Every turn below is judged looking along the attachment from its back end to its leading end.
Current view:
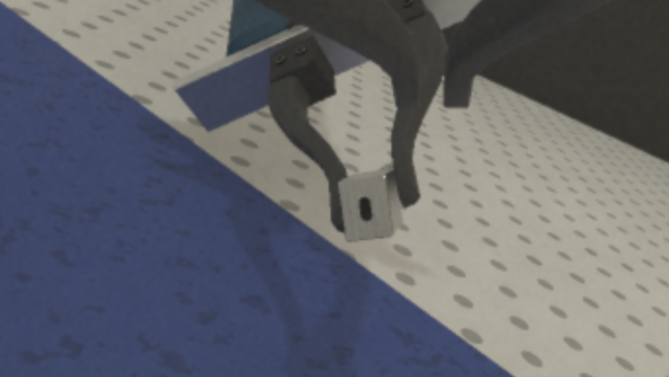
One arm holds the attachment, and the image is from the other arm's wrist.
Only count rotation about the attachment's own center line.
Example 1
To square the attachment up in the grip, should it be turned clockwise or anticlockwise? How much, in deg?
15° clockwise
